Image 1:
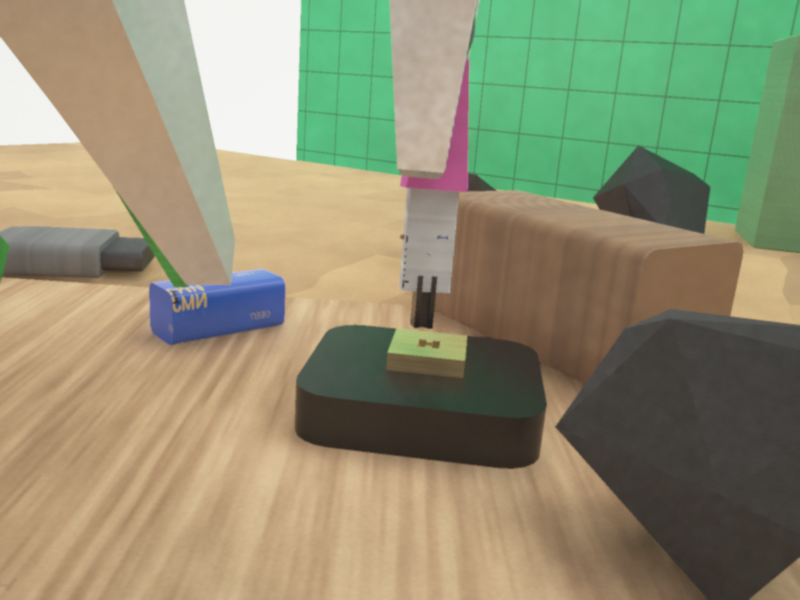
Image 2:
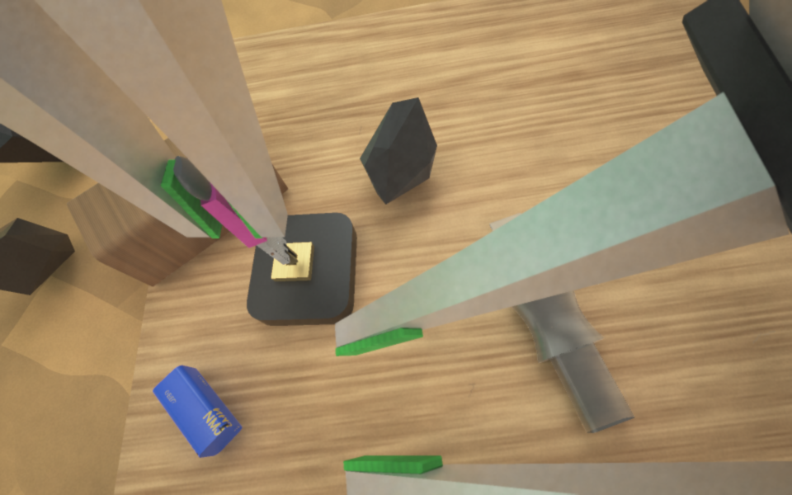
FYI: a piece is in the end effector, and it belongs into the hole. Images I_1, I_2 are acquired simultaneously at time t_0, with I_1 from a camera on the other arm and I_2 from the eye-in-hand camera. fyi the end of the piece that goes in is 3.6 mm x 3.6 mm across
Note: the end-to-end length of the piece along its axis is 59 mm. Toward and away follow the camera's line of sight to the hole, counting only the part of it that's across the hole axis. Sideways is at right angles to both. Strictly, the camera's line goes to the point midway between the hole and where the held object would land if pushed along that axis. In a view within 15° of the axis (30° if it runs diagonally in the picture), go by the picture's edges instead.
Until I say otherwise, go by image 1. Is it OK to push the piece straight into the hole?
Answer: Not yet. Tilt the piece's top 7 deg towards the camera, pivoting on its bottom. Turn it 17 deg clockwise, as seen from its top. Move the piece 1.8 mm right and 2.2 mm away from the camera. Then push it straight in.
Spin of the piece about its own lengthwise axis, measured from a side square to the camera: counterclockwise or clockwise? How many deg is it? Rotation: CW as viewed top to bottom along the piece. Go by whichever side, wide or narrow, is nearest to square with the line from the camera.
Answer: counterclockwise, 14 deg
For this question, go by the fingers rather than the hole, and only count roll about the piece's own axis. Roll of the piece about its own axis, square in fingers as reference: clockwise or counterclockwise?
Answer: counterclockwise
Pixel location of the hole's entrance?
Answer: (429, 343)
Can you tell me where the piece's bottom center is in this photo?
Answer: (421, 326)
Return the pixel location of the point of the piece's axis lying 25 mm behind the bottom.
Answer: (432, 193)
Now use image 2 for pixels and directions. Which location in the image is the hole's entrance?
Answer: (291, 260)
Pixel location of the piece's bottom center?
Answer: (293, 259)
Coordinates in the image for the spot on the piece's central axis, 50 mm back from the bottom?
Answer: (203, 187)
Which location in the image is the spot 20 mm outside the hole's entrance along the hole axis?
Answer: (270, 237)
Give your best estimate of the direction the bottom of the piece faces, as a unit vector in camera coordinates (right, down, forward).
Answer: [0.22, 0.40, 0.89]
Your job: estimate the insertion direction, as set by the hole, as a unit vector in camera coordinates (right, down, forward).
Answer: [0.11, 0.41, 0.91]
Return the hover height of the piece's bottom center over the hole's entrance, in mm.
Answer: 4.0 mm
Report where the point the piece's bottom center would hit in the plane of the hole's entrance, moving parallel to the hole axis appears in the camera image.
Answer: (296, 263)
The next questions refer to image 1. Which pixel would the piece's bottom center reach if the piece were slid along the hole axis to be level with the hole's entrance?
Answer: (419, 346)
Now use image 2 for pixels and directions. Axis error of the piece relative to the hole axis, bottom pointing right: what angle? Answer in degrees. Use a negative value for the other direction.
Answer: 5
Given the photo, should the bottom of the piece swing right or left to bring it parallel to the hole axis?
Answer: left
